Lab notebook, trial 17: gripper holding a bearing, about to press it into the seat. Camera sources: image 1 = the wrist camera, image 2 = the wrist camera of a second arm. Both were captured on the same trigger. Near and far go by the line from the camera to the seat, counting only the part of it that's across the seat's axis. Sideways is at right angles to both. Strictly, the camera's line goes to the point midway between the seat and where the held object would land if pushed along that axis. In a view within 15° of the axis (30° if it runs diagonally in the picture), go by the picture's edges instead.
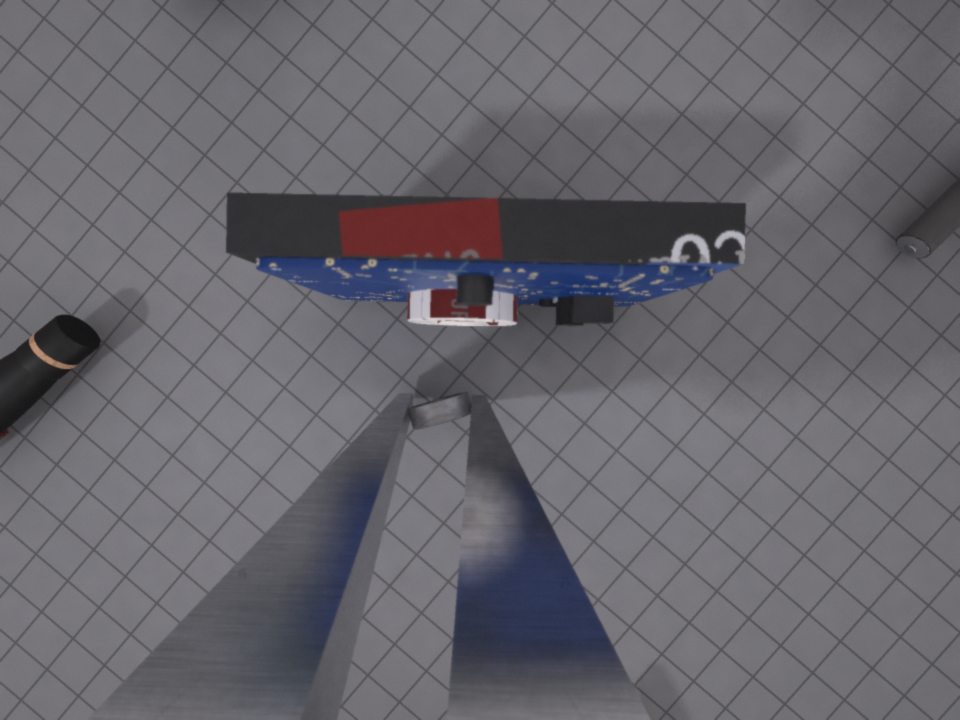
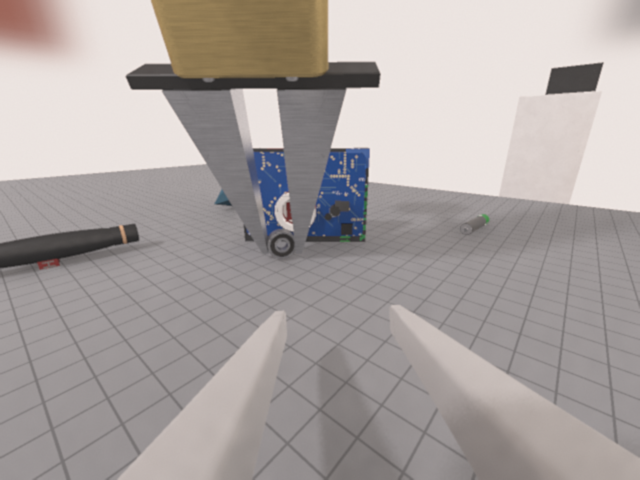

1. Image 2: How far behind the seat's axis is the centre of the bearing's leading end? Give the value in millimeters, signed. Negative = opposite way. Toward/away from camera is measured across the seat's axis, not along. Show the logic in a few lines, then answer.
Image 2: leading end at (281, 242), seat at (295, 212)
Image 1: leading end at (437, 400), seat at (462, 323)
Let g be the gap along the axis, d the offset away from image 2's camera, and s the offset to the right in image 2
s ≈ -1.0 mm
In image 2 it looks 23.2 mm out along the axis: 0.27 g + 0.96 d + 0.01 s = 23.2
In image 1 it looks 24.5 mm out along the axis: 1.0 g + 0.05 d + 0.02 s = 24.5
Solving: g = 23.6 mm, d = 17.5 mm
So: 17.5

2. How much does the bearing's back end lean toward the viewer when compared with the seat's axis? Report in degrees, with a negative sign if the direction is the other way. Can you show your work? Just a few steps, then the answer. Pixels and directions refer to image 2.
Leading end at (281, 242)
10 mm back along its center line: (283, 247)
If it were straight, that would be at (278, 247)
The difference has a component of 2.0 px toward the viewer
At about 1.37 px/mm, that's 2.0 / 1.37 = 1.5 mm
Its back end leans asin(1.5 / 10) = 9° that way, so its leading end points away from the viewer
So: 9

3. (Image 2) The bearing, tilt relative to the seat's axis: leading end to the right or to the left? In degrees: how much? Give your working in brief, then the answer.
Leading end at (281, 242)
10 mm back along its center line: (283, 247)
If it were straight, that would be at (278, 247)
The difference has a component of 3.8 px to the right
At about 1.5 px/mm, that's 3.8 / 1.5 = 2.5 mm
Its back end leans asin(2.5 / 10) = 14° that way, so its leading end points to the left
So: 14° left

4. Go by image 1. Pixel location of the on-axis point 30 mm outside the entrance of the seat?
(459, 428)

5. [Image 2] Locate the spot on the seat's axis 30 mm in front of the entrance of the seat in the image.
(290, 223)

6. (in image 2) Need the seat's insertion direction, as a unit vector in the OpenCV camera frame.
[0.03, -0.34, 0.94]

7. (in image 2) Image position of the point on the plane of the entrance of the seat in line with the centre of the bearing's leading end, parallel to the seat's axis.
(285, 231)

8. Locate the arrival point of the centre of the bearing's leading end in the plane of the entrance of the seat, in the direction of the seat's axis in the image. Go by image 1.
(439, 325)
